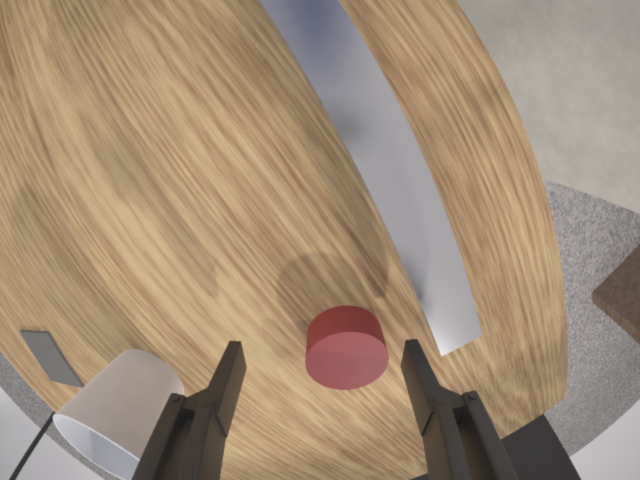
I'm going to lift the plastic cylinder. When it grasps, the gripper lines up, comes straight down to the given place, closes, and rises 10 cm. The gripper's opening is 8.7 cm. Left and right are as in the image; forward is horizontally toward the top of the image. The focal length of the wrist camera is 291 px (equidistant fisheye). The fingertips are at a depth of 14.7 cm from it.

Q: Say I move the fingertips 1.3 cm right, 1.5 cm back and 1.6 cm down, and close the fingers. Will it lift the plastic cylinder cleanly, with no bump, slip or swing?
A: Yes

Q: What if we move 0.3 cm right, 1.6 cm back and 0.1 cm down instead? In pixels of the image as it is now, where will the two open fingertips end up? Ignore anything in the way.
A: (254, 373) and (403, 371)

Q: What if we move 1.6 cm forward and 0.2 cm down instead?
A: (240, 330) and (406, 329)
